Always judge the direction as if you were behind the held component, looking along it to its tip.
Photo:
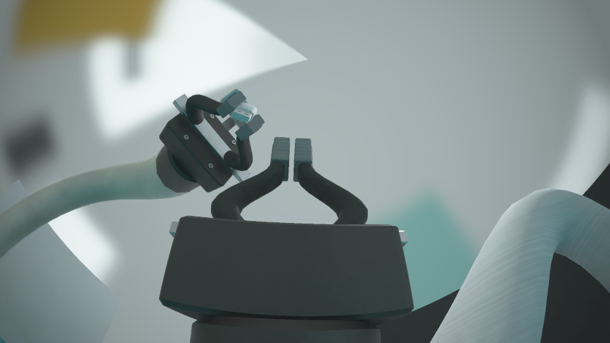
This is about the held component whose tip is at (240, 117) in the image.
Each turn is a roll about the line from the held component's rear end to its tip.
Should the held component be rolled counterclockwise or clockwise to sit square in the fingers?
counterclockwise
